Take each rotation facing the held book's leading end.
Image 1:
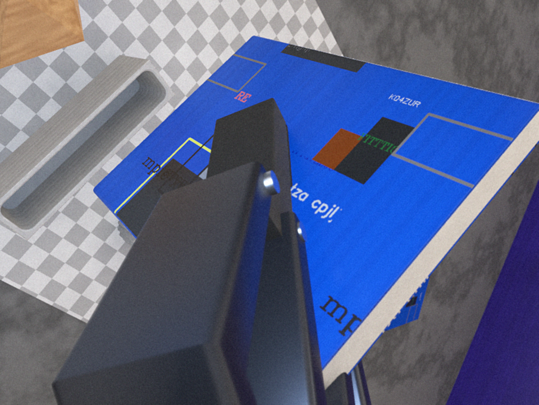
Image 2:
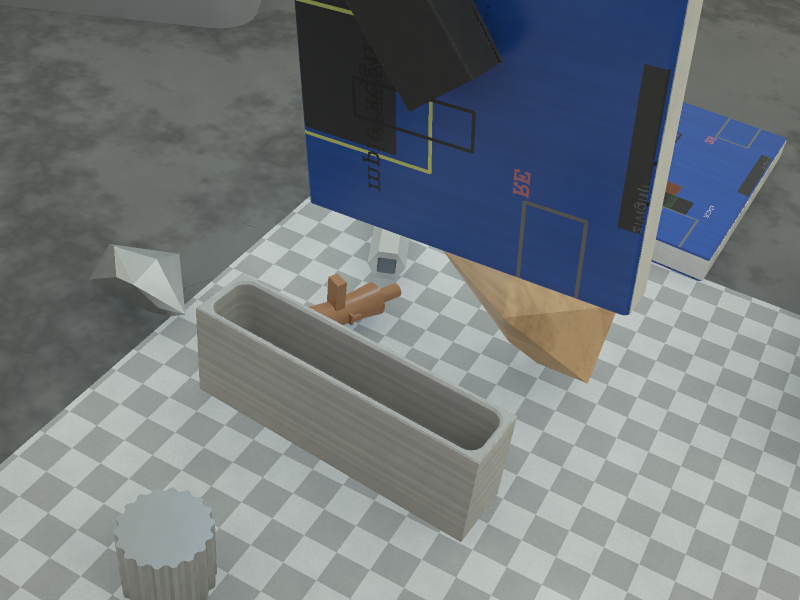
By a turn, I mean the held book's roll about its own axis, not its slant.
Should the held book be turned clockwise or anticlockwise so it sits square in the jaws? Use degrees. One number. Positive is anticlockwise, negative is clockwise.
5
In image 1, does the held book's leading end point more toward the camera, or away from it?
Away
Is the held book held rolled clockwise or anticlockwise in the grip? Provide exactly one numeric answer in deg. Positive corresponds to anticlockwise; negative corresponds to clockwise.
-5
